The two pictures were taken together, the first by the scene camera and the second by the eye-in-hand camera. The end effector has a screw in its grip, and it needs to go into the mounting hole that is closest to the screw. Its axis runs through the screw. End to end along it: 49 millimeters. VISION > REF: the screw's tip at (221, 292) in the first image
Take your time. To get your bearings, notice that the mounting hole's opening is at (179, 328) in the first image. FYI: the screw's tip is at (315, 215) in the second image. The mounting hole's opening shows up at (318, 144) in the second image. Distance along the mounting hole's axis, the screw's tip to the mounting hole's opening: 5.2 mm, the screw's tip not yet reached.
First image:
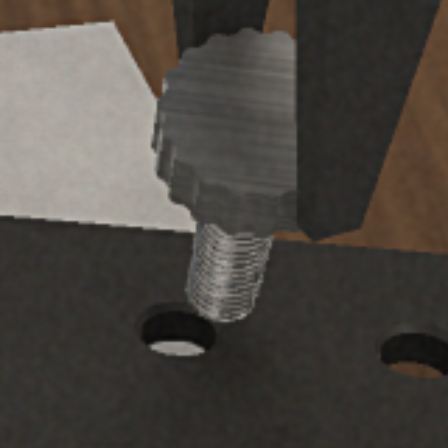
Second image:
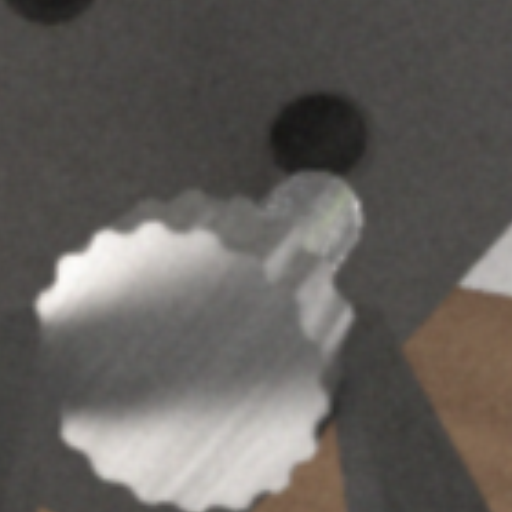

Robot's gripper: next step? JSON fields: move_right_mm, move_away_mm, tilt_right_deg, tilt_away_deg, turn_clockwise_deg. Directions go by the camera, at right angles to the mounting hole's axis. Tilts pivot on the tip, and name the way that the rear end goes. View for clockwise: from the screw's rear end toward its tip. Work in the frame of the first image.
{"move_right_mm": -6.3, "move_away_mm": -3.5, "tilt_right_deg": -3, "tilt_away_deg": 23, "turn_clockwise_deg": 0}
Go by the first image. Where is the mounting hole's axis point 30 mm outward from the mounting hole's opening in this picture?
(192, 169)
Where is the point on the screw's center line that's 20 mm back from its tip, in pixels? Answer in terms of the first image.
(236, 224)
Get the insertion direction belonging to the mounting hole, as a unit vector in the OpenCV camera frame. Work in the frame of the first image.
[-0.02, 0.74, 0.67]
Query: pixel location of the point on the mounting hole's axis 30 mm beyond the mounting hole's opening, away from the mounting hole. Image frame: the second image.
(345, 268)
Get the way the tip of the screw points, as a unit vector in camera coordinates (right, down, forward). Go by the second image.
[0.35, -0.42, 0.84]
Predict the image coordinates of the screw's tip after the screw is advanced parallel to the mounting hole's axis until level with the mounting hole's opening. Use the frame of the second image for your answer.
(312, 196)
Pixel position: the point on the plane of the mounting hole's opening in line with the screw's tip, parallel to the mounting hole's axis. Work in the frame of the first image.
(218, 318)
